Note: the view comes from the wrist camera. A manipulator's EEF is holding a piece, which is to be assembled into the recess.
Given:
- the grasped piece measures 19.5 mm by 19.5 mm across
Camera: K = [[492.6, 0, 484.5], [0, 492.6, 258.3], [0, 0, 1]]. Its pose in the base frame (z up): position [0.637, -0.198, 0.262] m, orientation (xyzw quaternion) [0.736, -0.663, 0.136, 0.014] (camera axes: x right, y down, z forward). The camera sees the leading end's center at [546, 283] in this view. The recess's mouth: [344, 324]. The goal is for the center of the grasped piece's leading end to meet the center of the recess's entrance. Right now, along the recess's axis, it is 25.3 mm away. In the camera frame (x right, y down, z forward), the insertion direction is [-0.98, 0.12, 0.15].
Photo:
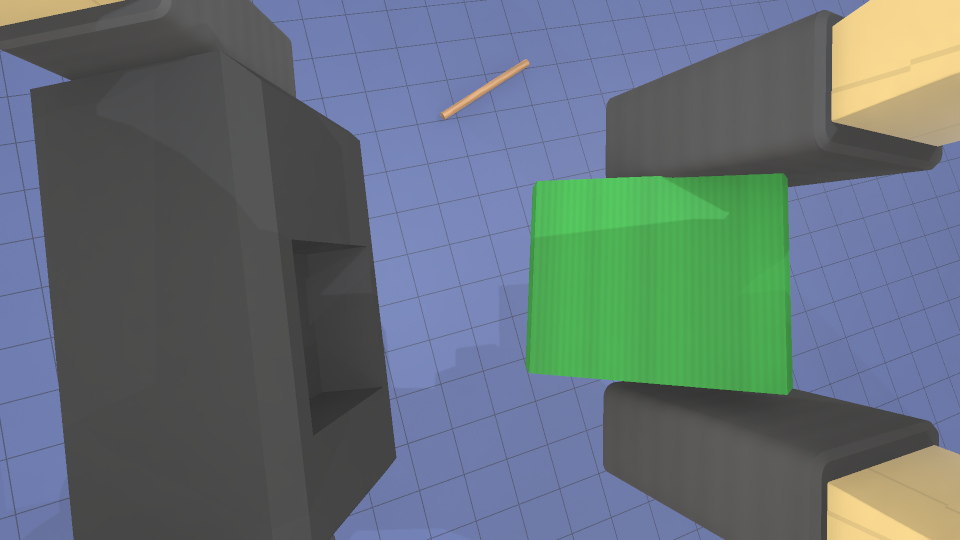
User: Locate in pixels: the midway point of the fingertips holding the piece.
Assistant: [662, 283]
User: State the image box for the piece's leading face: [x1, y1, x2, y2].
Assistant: [525, 188, 561, 366]
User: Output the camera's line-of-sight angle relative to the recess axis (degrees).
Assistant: 65°
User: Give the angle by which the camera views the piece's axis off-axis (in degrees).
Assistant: 79°
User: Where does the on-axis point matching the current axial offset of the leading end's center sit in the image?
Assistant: [548, 302]
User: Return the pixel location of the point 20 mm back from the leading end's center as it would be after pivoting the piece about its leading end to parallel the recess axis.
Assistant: [721, 262]
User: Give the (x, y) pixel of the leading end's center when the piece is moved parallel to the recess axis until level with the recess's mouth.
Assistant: [348, 306]
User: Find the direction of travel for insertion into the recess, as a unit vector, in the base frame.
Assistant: [-0.18, 0.91, -0.38]
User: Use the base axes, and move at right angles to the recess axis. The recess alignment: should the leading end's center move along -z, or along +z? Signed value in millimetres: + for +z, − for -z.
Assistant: 1
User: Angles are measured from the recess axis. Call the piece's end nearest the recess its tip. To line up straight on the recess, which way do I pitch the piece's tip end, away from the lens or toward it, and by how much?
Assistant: Toward the lens, 9°
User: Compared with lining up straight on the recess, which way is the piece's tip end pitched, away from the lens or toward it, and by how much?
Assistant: Away from the lens, 9°
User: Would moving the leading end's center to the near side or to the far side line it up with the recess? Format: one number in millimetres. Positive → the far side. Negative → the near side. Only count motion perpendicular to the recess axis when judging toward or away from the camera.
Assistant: -2
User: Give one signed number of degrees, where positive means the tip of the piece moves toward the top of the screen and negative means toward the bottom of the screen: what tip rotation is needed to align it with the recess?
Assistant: -8
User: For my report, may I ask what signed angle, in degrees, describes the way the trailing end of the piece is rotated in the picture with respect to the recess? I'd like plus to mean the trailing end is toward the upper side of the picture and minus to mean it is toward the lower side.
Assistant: -8°
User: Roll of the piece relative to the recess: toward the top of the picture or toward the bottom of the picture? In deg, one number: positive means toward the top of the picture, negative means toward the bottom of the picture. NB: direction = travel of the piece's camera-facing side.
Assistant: 8
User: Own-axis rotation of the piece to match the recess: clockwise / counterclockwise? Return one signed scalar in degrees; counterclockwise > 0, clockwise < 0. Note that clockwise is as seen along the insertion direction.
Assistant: 8
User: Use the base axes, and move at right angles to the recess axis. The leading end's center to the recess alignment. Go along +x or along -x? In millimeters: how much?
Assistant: -x, 2 mm
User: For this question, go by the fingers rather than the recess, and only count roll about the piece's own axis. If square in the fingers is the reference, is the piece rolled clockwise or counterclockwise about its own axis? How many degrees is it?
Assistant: clockwise, 8°
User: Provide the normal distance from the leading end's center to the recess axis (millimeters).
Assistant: 3 mm
